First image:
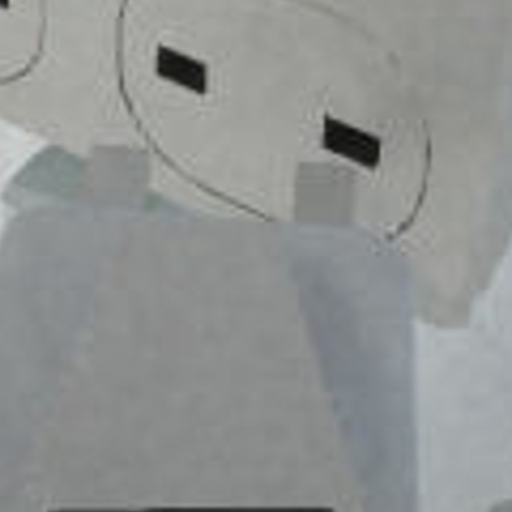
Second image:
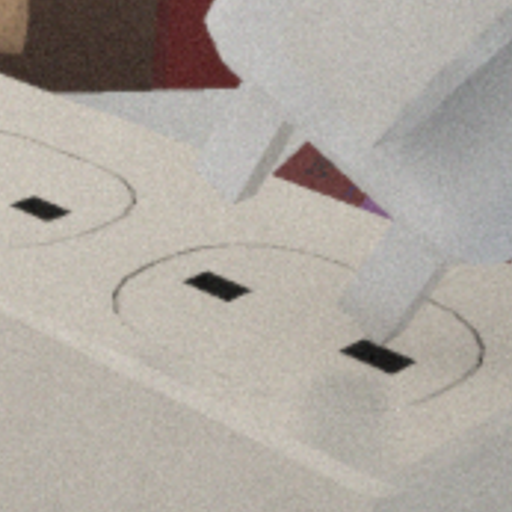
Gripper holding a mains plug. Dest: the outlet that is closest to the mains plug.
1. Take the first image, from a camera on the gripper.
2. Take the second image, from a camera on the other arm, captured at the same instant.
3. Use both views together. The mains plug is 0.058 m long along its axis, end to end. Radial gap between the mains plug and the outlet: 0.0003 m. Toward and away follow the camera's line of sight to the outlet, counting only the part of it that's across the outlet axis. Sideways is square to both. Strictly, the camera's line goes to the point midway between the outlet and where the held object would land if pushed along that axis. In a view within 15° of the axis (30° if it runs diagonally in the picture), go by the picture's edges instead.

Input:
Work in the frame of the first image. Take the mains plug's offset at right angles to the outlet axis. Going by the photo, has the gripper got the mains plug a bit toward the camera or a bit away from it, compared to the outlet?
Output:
A bit away from the camera, 1.7 mm.
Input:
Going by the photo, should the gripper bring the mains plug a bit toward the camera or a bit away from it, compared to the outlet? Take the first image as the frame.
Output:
A bit toward the camera, 1.7 mm.
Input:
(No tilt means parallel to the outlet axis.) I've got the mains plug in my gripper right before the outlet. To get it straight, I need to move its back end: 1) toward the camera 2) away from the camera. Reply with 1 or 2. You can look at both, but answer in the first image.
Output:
2
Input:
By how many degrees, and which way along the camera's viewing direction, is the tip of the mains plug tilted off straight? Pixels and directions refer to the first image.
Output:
14° away from the camera
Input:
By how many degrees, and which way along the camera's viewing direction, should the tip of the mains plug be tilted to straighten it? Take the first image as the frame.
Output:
14° toward the camera
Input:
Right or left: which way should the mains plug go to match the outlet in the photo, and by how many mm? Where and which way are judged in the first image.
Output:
Left, 1.1 mm
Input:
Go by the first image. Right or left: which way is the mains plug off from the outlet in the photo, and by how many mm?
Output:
Right, 1.1 mm
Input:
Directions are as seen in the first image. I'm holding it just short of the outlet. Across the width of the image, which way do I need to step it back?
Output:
To the left.
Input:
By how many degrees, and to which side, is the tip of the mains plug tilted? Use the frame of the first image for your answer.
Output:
21° to the left
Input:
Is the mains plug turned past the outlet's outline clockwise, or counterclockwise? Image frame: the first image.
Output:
counterclockwise
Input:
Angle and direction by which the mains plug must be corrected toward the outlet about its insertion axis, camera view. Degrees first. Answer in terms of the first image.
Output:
2° clockwise
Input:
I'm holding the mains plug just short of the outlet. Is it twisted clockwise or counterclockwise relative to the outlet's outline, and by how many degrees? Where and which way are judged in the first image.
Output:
Counterclockwise, 2 degrees.
